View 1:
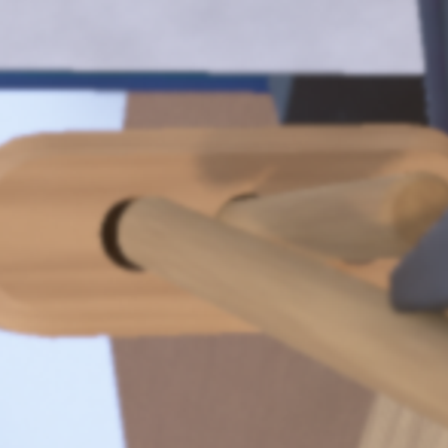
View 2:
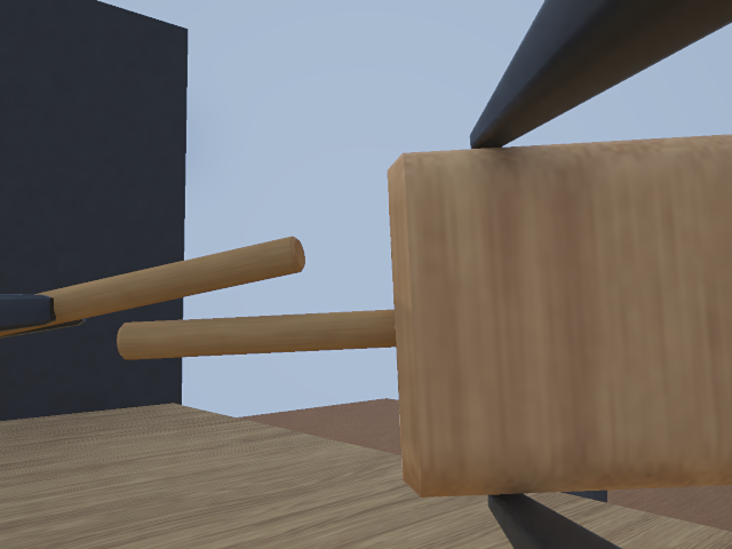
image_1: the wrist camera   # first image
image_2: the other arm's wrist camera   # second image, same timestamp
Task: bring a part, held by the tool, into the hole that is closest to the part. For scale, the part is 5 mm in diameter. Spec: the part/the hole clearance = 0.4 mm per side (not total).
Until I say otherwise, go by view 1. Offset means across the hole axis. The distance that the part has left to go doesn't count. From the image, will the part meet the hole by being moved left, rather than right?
No
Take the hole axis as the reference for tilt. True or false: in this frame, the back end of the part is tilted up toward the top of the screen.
False
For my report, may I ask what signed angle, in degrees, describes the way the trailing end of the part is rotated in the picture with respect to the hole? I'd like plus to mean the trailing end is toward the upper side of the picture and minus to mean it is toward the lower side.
-11°
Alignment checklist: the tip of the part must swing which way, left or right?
right
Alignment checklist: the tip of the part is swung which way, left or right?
left
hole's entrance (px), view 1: [137, 234]
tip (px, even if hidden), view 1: [149, 230]
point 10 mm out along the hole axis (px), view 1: [167, 230]
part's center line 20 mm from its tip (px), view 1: [269, 286]
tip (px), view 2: [300, 253]
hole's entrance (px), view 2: [391, 261]
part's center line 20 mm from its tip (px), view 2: [166, 282]
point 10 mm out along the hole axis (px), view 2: [316, 265]
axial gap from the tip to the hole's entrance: 12.1 mm
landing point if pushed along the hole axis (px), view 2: [391, 248]
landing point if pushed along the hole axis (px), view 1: [114, 234]
